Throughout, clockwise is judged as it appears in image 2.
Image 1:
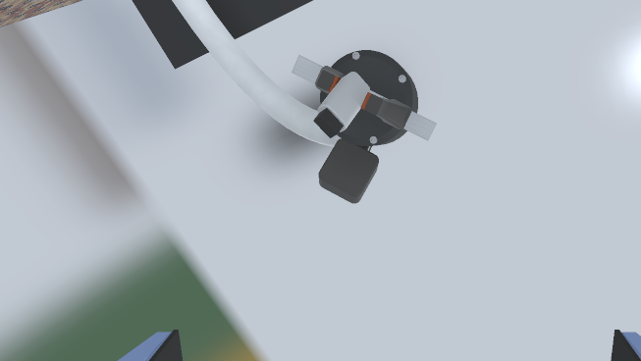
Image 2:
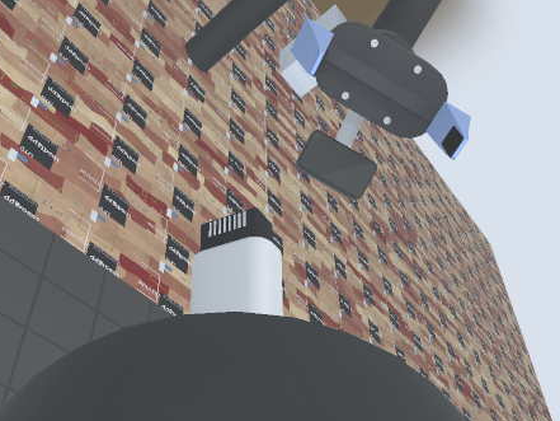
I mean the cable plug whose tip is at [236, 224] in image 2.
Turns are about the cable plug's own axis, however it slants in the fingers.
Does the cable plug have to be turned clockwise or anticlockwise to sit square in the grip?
Clockwise
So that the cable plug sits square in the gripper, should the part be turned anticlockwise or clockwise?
Clockwise
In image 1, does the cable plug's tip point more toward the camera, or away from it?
Toward
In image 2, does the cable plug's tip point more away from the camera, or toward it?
Away
